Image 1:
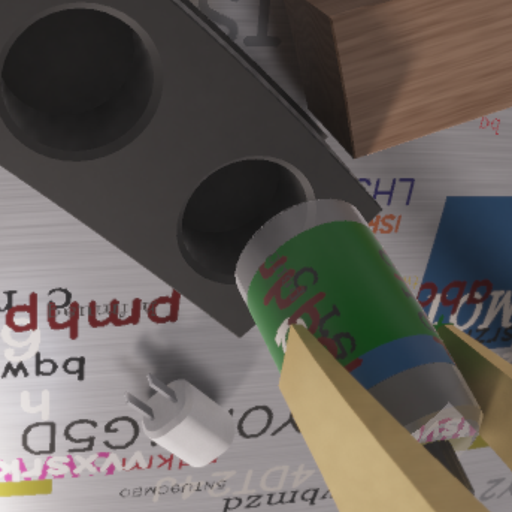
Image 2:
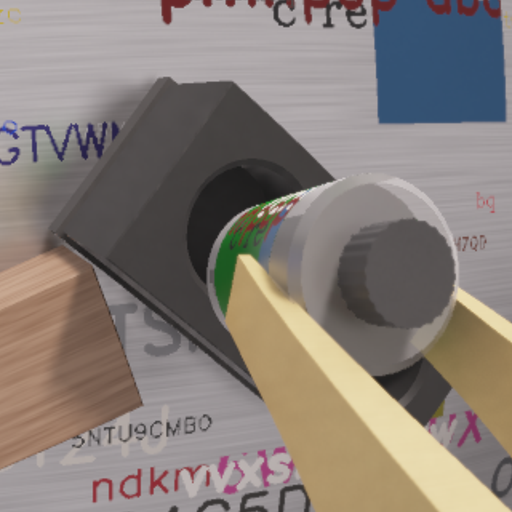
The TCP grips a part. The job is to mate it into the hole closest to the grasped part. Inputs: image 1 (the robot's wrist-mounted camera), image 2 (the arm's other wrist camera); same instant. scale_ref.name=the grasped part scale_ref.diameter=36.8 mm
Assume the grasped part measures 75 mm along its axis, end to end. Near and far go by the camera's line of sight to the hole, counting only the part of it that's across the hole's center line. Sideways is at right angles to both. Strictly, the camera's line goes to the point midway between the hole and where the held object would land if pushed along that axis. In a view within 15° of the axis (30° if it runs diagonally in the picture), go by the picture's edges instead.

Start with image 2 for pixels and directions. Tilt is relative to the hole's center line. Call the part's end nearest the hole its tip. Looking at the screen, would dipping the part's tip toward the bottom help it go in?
No
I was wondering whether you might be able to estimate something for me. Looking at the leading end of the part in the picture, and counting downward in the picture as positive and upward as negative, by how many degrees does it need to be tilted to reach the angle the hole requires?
-8°
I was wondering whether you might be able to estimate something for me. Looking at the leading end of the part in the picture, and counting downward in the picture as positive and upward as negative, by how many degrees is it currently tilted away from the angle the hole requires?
+8°
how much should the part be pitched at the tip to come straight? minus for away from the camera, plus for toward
+13°
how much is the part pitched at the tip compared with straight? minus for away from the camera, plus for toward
-13°
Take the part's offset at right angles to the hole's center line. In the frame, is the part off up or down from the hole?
down
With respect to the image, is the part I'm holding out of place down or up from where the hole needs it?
down
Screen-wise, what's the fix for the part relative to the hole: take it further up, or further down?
Take it further up on the screen.
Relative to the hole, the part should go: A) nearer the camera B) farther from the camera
B
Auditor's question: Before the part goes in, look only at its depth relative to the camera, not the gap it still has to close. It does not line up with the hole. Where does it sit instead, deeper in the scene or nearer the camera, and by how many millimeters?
Nearer the camera, 1.9 mm
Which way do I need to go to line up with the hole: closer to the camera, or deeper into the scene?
Deeper into the scene.
